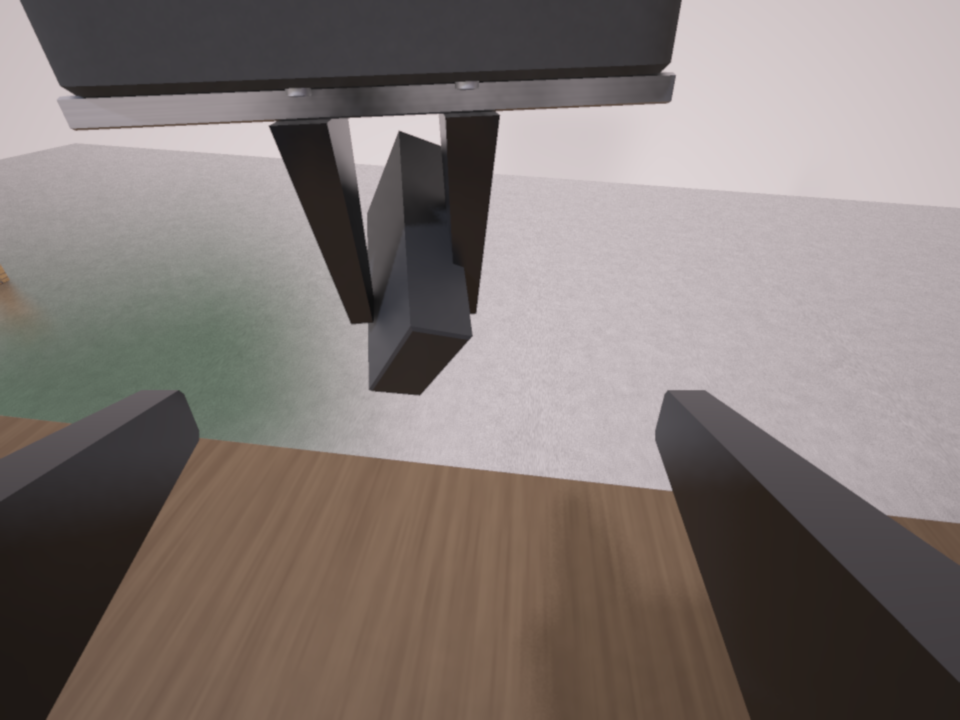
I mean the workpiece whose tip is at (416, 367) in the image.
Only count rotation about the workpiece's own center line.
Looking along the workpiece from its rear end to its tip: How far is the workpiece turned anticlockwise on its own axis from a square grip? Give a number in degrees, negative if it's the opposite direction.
26
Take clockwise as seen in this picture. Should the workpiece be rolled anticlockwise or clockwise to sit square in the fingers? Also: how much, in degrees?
anticlockwise, 26°
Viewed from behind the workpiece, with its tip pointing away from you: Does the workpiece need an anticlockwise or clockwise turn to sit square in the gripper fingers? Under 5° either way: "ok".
clockwise
